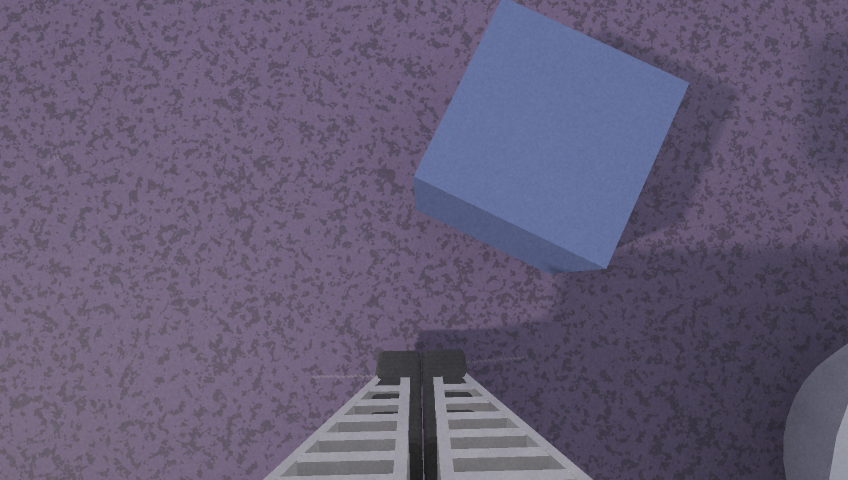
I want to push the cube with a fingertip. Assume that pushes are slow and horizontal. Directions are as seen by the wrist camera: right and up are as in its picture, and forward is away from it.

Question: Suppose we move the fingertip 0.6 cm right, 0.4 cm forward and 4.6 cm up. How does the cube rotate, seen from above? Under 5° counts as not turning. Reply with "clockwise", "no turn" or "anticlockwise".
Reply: clockwise

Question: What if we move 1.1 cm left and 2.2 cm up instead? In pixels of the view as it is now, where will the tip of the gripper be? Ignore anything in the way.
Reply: (369, 263)

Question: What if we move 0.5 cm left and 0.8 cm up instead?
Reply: (394, 333)
